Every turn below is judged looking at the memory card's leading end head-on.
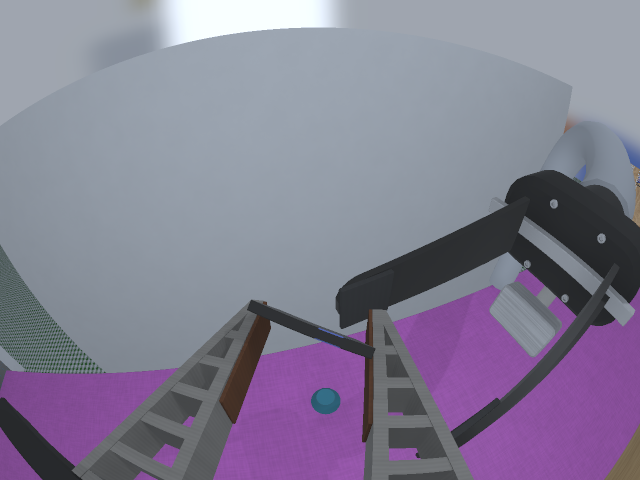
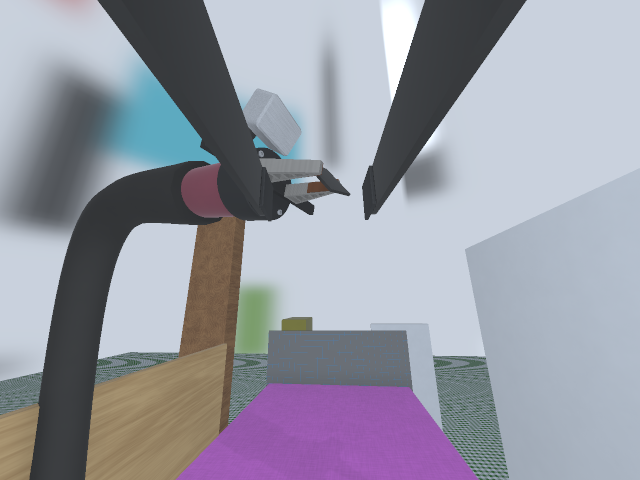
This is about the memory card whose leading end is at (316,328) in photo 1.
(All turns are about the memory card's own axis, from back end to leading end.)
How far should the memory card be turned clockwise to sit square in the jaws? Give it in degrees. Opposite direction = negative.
17
